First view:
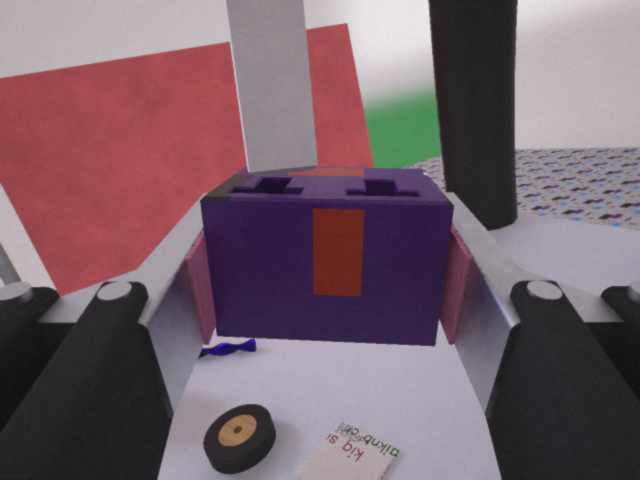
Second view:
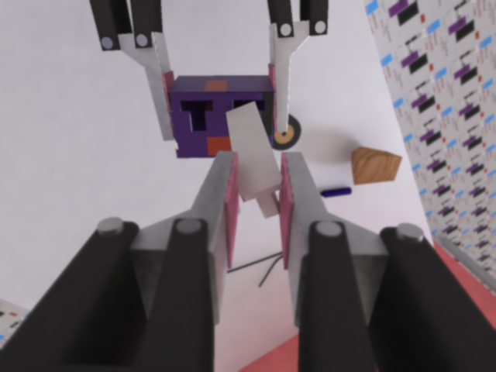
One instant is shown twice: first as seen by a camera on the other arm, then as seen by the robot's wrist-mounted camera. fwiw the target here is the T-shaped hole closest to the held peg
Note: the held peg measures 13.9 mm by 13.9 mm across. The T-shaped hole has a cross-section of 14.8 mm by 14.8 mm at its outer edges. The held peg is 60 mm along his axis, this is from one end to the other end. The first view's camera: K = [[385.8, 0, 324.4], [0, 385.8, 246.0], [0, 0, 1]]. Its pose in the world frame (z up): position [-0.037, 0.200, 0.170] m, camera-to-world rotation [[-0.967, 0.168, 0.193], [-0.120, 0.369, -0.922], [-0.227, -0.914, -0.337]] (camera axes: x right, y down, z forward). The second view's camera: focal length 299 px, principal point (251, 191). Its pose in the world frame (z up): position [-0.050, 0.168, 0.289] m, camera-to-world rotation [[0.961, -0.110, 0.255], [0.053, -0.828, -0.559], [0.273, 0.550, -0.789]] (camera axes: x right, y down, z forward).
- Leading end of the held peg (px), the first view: (279, 171)
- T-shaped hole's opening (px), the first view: (270, 184)
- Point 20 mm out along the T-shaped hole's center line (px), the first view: (265, 86)
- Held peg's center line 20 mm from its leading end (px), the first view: (267, 71)
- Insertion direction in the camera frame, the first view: [0.00, 0.93, 0.38]
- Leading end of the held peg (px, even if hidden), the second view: (245, 119)
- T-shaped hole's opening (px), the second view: (249, 116)
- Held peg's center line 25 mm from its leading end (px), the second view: (252, 146)
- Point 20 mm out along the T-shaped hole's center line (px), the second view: (250, 132)
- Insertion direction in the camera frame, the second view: [-0.04, -0.55, 0.83]
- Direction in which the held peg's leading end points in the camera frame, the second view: [-0.14, -0.63, 0.77]
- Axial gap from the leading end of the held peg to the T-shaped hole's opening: 3 mm
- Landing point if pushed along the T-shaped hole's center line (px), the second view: (245, 116)
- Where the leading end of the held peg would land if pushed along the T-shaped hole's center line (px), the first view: (280, 184)
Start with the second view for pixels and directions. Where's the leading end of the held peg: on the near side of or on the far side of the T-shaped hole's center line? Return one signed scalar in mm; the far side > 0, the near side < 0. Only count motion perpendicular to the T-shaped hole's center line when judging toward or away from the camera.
0
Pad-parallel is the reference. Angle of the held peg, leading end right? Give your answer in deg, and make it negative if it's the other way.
-9
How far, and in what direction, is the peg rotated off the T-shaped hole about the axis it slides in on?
20 degrees counterclockwise
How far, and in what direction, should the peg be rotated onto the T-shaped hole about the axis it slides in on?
20 degrees clockwise
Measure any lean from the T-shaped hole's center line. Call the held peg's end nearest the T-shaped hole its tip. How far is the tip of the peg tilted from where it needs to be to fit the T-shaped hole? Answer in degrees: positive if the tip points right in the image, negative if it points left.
-5°
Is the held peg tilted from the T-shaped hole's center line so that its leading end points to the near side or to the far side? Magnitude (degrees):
6 deg to the near side
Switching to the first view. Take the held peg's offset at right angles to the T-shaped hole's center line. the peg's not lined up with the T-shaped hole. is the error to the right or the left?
to the right
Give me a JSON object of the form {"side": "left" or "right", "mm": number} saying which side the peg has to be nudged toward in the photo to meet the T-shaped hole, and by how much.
{"side": "left", "mm": 2}
